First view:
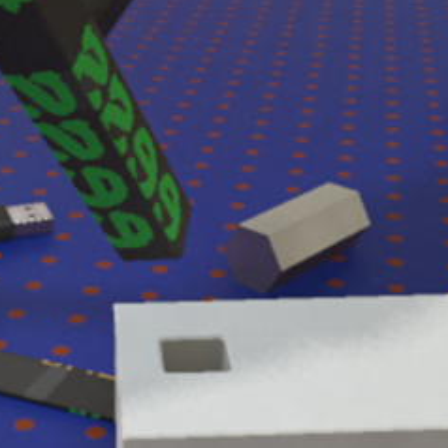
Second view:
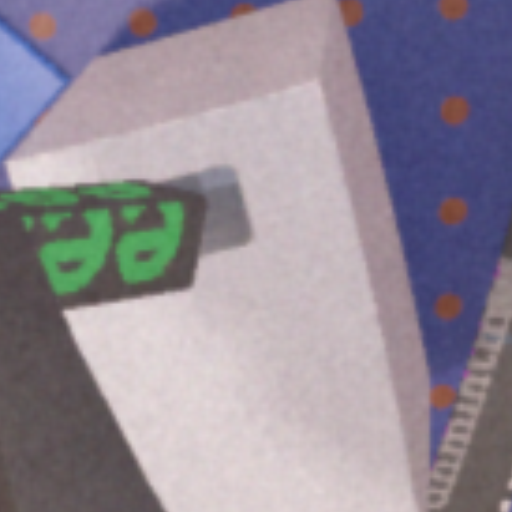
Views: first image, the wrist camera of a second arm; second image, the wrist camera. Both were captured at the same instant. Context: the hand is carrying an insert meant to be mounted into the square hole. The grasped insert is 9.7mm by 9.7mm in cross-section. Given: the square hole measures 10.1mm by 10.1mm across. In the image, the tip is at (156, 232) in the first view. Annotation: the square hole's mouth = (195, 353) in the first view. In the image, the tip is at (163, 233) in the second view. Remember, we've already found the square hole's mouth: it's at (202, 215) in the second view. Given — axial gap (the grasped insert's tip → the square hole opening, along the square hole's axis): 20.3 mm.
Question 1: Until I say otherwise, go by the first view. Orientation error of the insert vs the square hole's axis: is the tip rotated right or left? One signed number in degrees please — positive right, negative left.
18
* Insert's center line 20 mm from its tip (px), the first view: (107, 147)
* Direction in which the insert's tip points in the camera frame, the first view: [0.34, 0.56, 0.75]
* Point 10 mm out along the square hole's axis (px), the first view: (196, 295)
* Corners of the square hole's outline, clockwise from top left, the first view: (159, 337), (224, 336), (232, 370), (164, 372)

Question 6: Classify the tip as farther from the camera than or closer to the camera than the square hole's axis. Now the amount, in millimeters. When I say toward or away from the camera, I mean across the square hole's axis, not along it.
0.0 mm

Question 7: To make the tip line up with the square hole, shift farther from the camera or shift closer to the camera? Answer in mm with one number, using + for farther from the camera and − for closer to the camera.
0.0

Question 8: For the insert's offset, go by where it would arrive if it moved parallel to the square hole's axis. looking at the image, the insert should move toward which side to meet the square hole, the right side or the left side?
the right side

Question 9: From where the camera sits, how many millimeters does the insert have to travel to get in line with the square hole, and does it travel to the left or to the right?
5.9 mm, to the right
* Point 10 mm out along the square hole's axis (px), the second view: (189, 248)

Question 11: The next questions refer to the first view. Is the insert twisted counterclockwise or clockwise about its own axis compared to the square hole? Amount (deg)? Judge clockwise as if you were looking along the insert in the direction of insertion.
19 degrees clockwise

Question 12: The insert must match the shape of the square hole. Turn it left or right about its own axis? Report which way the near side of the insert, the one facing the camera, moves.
Right
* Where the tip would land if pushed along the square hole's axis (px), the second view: (193, 167)
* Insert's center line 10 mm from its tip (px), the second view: (95, 242)

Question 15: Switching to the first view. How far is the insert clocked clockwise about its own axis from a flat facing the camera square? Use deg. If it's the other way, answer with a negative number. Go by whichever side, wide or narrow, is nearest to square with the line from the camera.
34
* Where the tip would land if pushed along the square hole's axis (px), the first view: (156, 352)

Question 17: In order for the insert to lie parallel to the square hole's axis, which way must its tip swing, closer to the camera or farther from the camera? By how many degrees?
29 degrees closer
